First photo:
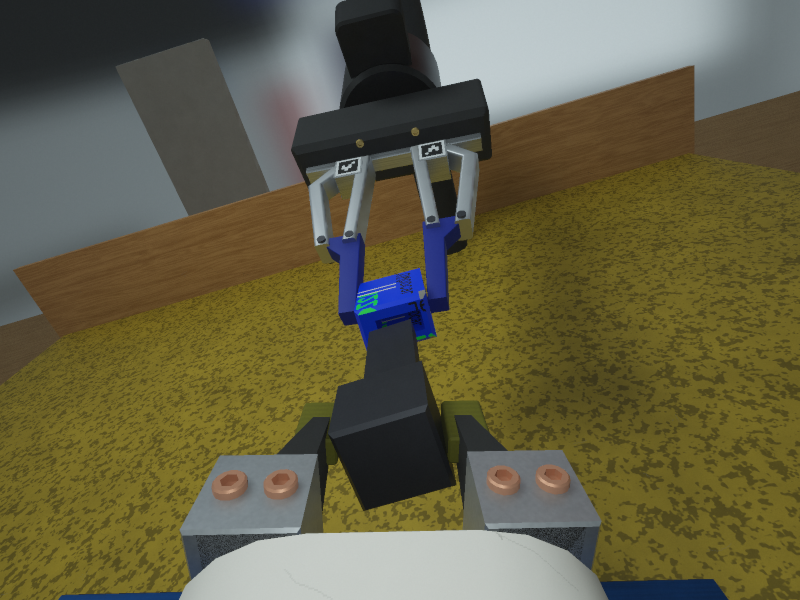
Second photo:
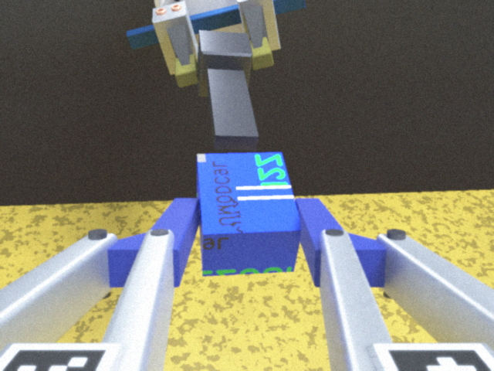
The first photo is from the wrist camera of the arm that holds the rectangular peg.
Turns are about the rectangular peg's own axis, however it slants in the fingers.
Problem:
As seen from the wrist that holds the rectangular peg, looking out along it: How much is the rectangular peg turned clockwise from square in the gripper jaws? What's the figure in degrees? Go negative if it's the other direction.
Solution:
-18
